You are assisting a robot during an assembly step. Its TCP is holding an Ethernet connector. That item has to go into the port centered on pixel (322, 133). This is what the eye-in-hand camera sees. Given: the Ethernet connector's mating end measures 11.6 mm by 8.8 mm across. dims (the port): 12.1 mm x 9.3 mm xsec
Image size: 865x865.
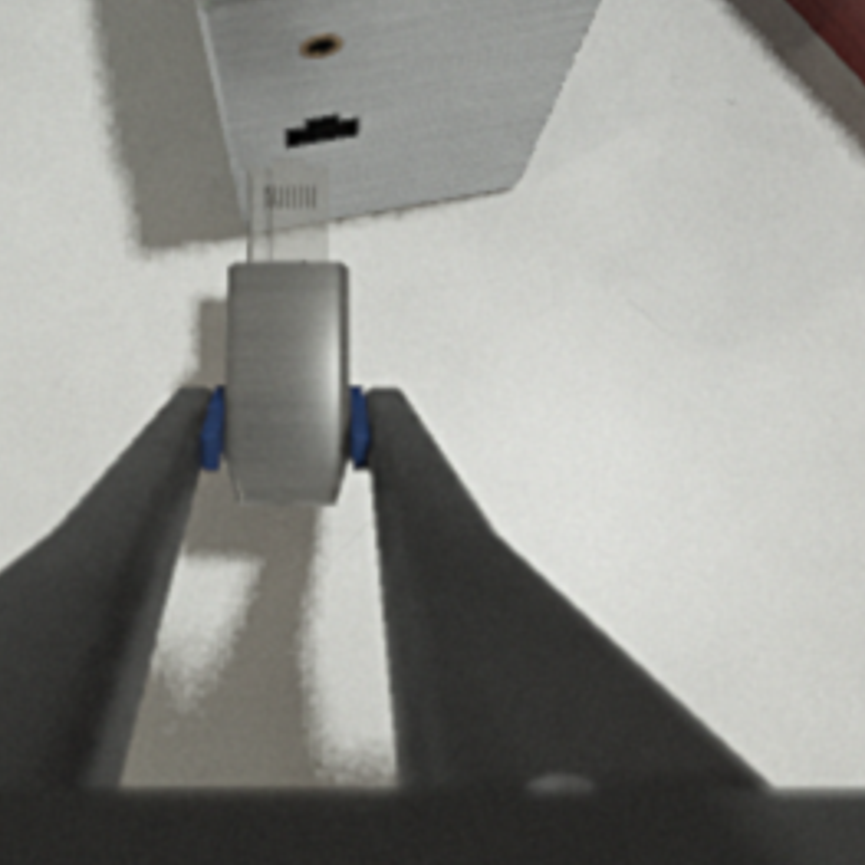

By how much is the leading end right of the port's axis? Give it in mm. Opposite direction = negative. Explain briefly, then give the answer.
Leading end at (289, 174), port at (322, 133)
Gap along the axis ≈ 10.6 mm
Pushed straight in, it lands at (277, 108)
Its miss has a component of 39.5 px left
Scale that way ≈ 6.51 px/mm
Offset = 39.5 / 6.51 = 6.1 mm
So: -6.1
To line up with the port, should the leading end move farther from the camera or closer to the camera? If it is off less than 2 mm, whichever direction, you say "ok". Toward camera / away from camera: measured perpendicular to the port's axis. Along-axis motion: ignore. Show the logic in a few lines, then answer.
Leading end at (289, 174), port at (322, 133)
Gap along the axis ≈ 10.6 mm
Pushed straight in, it lands at (277, 108)
Its miss has a component of 33.2 px closer to the camera
Scale that way ≈ 3.01 px/mm
Offset = 33.2 / 3.01 = 11.0 mm
So: Farther
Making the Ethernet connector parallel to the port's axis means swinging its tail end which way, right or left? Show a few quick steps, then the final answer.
Leading end at (289, 174)
30 mm back along its center line: (288, 374)
If it were straight, that would be at (327, 370)
The difference has a component of 38.9 px left
At about 7.07 px/mm, that's 38.9 / 7.07 = 5.5 mm
Its tail end leans asin(5.5 / 30) = 11° that way, so its leading end points right
So: Right
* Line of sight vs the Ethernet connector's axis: 67°
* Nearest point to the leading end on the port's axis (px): (334, 195)
